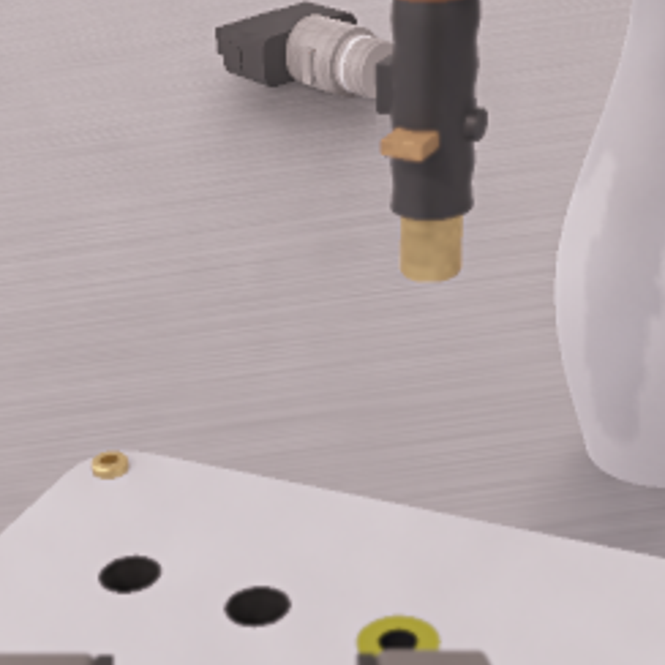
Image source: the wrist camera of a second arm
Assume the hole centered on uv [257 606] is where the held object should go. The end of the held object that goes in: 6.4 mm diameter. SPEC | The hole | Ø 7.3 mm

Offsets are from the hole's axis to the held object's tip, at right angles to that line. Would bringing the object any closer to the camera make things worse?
No

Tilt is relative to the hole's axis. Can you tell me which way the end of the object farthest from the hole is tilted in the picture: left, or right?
Right

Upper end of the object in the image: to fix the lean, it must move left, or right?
left

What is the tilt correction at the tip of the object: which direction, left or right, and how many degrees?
Right, 2°

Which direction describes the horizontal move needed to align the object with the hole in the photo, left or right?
Left

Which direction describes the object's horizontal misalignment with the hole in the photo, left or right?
Right

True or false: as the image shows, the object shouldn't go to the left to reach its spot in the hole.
False
